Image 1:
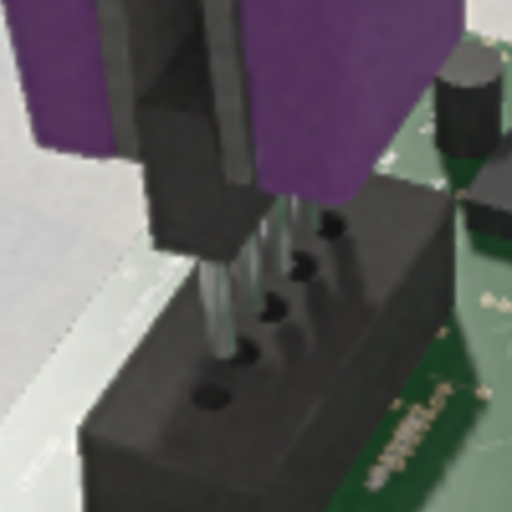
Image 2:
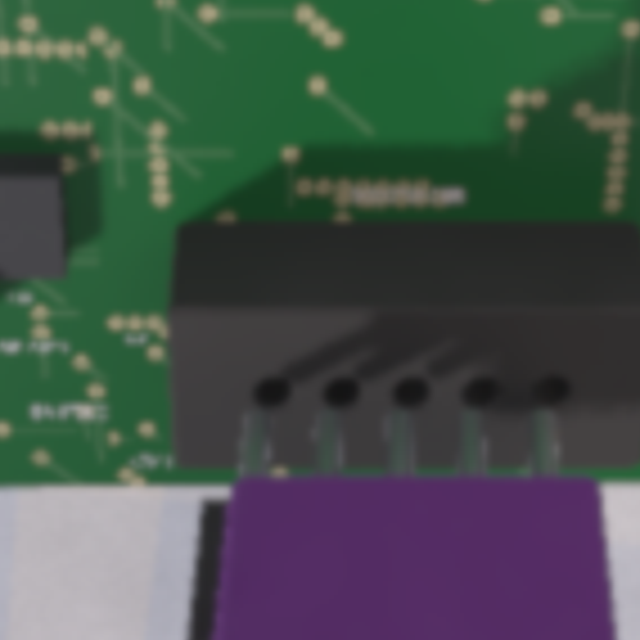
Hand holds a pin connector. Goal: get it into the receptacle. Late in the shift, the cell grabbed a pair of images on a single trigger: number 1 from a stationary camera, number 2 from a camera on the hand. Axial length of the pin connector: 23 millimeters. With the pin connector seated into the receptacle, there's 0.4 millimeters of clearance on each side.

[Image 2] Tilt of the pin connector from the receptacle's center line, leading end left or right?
right

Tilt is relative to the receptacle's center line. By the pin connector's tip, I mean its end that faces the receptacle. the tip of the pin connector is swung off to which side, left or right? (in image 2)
right

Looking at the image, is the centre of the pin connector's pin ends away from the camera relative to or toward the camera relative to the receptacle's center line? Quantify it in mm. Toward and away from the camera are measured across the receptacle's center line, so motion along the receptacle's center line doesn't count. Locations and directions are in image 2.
toward, 0.4 mm

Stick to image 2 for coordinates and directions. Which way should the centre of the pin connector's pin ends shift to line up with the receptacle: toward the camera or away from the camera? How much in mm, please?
away, 0.4 mm

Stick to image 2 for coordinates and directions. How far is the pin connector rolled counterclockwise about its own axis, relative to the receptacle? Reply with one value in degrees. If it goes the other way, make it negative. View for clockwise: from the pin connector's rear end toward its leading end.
+2

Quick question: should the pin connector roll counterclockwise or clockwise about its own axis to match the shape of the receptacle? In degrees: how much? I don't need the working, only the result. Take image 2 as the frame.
clockwise, 2°

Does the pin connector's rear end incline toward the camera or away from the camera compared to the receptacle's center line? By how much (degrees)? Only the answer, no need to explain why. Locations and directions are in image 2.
away, 5°

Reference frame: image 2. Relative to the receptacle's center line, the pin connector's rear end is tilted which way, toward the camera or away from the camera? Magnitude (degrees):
away, 5°

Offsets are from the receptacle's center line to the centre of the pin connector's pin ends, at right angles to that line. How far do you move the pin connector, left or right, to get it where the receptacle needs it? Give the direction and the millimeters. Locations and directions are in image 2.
1.1 mm right

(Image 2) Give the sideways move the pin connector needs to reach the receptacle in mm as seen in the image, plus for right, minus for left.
+1.1 mm
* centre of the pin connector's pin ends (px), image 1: [279, 266]
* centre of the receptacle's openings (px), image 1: [271, 307]
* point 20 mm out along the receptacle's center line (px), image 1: [263, 101]
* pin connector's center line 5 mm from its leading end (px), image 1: [273, 212]
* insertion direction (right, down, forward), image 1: [0.06, 0.77, 0.64]
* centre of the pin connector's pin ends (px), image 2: [399, 419]
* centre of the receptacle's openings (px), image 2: [413, 393]
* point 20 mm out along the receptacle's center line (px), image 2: [426, 585]
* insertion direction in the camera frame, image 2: [-0.04, -0.58, 0.82]
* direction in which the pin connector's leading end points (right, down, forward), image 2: [0.00, -0.65, 0.76]
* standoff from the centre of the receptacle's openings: 3.3 mm
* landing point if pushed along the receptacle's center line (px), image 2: [398, 390]
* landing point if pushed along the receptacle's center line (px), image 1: [280, 299]

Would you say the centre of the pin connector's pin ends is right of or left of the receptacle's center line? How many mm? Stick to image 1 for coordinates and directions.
right, 0.8 mm

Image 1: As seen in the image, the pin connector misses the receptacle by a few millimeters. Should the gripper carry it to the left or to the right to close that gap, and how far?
To the left, 0.8 mm
